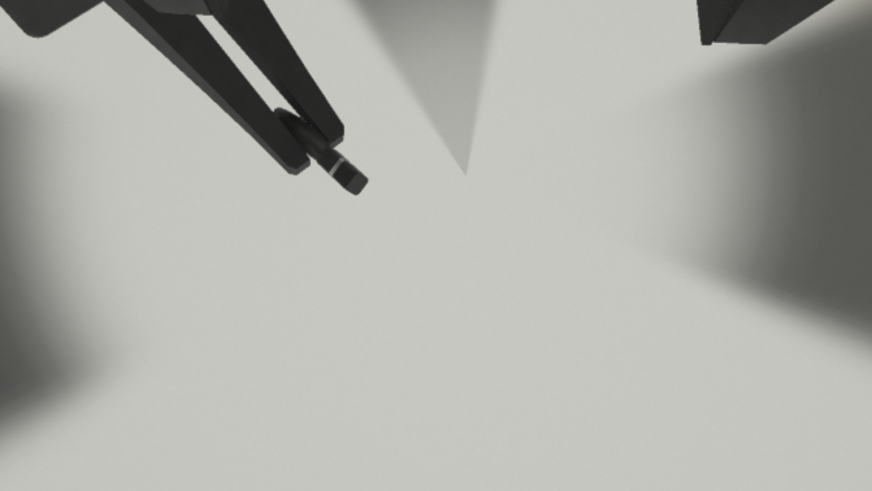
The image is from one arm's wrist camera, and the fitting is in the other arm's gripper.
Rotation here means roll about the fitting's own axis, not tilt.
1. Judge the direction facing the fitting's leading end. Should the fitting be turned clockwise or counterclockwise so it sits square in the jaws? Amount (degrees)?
clockwise, 23°
